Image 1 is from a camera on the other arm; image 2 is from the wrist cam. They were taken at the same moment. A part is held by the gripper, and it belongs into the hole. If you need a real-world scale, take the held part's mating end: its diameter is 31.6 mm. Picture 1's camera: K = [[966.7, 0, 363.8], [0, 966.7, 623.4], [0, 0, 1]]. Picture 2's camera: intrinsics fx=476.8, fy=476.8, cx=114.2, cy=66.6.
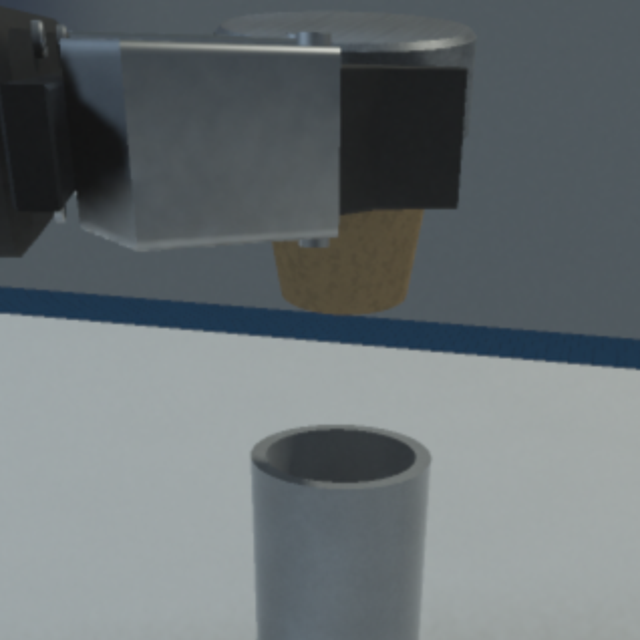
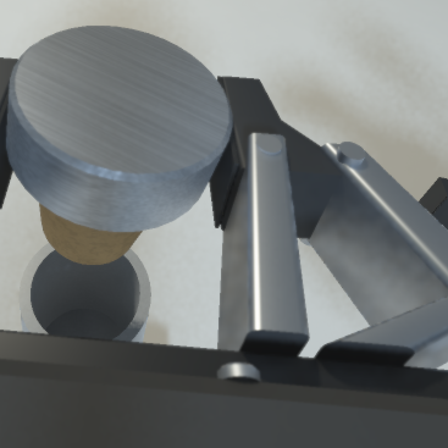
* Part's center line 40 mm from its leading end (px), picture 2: (119, 105)
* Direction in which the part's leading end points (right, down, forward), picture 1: [-0.02, 0.79, 0.61]
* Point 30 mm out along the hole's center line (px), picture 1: (343, 311)
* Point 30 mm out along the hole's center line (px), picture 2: (88, 227)
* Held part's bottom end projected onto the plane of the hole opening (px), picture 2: (86, 288)

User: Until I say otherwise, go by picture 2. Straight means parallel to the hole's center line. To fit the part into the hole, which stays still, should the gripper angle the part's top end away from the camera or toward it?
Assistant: Angle the top end 2 degrees away from the camera.

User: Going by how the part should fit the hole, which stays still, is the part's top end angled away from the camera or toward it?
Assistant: The top end is angled 2 degrees toward the camera.
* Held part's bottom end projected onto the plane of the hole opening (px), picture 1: (341, 454)
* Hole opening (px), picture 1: (341, 454)

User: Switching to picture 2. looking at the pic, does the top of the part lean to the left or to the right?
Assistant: right
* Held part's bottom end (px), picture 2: (90, 218)
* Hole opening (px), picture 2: (85, 288)
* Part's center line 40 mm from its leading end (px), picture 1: (345, 60)
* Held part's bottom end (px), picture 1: (344, 292)
